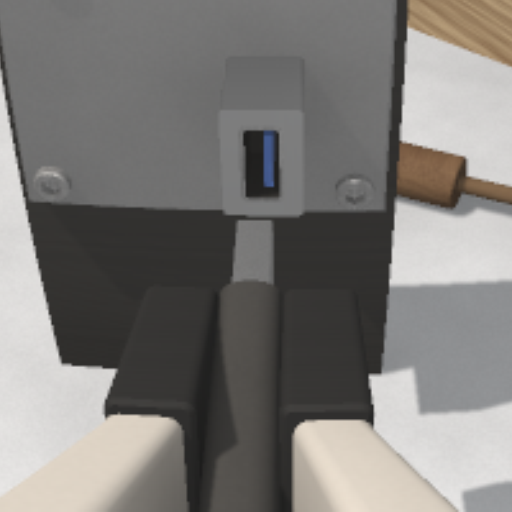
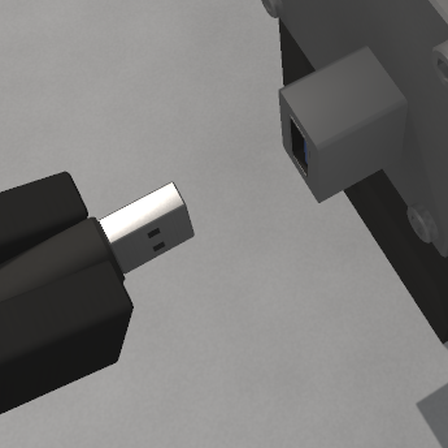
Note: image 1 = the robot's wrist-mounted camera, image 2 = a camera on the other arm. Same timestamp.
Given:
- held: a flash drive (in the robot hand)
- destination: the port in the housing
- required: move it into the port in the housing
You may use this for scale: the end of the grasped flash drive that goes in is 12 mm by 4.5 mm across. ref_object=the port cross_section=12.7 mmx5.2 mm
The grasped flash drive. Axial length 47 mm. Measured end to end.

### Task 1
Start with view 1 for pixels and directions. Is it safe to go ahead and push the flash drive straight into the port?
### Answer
Yes. It's lined up and straight, so slide it straight in.
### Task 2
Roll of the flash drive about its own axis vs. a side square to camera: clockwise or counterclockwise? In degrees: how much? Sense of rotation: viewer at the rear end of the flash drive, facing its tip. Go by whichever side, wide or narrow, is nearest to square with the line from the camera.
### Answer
4° counterclockwise
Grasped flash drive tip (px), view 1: (256,253)
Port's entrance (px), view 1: (262,165)
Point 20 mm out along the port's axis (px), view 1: (256,255)
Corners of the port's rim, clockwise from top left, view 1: (243,130), (279,130), (280,198), (245,198)
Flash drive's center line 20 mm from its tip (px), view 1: (249,369)
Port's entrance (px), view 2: (299,148)
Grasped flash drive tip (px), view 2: (184,208)
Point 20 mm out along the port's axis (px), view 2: (184,209)
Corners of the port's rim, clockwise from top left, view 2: (290,116), (306,142), (308,178), (292,153)
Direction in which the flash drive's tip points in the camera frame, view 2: [0.86, -0.42, 0.30]
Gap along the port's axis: 1.99 cm
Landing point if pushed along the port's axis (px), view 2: (299,147)
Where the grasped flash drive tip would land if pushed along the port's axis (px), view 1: (261,164)
